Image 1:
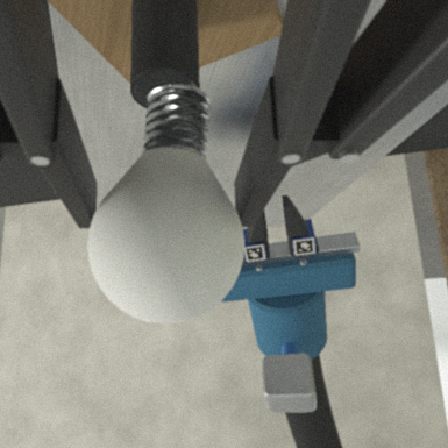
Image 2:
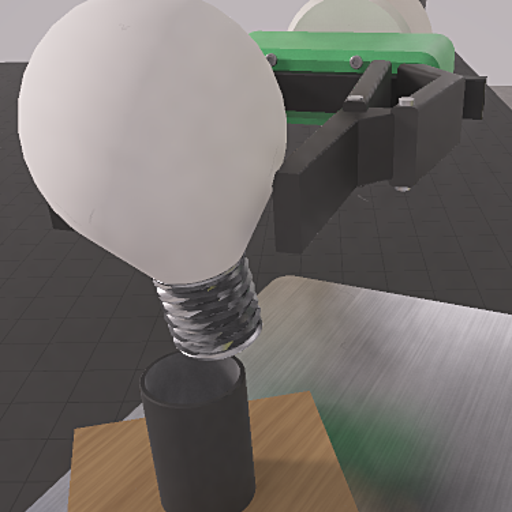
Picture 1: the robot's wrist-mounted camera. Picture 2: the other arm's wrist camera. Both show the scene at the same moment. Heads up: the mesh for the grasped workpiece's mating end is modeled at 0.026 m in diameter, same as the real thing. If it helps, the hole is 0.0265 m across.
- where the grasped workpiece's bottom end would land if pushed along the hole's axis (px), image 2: [222, 361]
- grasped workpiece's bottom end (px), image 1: [179, 98]

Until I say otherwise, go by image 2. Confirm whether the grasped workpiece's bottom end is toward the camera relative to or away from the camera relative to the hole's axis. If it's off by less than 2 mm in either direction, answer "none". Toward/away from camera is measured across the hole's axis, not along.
away

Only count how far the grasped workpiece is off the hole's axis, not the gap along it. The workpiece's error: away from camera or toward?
Away from the camera.
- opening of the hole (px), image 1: [165, 91]
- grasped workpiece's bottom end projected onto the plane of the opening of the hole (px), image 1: [178, 78]
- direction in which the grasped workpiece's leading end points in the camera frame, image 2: [0.16, 0.79, 0.60]
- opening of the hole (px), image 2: [192, 375]
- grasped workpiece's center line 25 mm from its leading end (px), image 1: [173, 158]
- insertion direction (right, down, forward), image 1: [0.00, -0.97, 0.26]
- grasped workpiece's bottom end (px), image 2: [219, 333]

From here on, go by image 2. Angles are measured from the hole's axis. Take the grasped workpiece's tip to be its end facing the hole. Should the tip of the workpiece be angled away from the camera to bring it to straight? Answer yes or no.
no

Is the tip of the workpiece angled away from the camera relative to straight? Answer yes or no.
yes
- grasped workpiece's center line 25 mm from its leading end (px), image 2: [196, 258]
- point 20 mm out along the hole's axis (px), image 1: [165, 133]
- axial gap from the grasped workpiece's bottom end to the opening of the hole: 10 mm
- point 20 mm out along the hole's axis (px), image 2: [184, 313]

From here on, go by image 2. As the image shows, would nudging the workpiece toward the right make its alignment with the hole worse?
Yes

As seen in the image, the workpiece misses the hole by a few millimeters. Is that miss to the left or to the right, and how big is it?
To the right, 9 mm

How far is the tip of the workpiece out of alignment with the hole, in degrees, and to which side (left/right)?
8.7 degrees, right

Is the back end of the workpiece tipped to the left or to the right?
left
